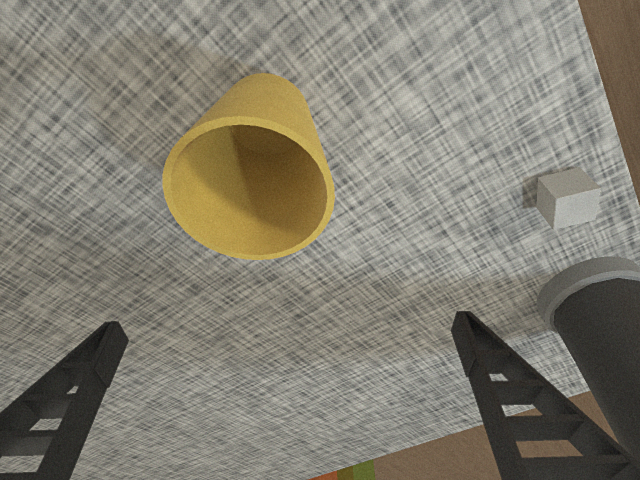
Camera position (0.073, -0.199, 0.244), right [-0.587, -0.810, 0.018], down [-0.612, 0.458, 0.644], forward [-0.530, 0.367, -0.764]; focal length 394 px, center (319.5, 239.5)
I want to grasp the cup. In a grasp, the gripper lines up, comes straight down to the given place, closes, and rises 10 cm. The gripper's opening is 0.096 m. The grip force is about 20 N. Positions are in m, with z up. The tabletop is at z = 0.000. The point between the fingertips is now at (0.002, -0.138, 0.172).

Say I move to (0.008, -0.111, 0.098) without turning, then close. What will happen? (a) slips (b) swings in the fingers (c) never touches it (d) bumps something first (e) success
c
